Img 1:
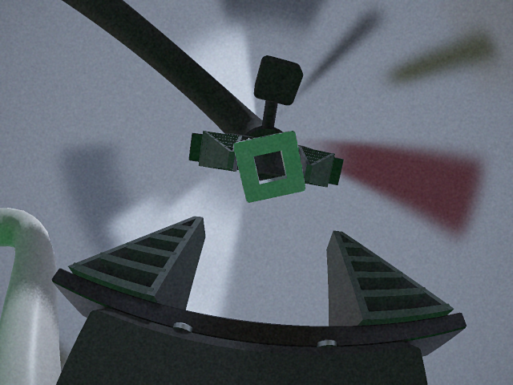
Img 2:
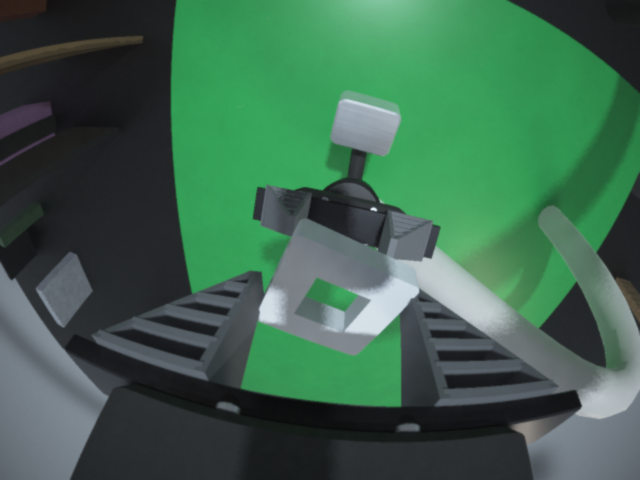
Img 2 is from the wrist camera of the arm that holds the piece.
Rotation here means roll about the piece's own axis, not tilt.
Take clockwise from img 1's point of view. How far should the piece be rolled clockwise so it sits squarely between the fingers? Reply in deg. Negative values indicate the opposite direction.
22.1
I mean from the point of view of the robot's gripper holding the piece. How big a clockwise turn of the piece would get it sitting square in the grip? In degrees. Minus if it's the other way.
-22.1
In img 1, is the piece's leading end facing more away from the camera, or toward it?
Toward
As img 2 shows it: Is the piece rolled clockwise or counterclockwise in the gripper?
Clockwise
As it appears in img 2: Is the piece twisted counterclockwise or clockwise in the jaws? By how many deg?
Clockwise, 22.1 degrees
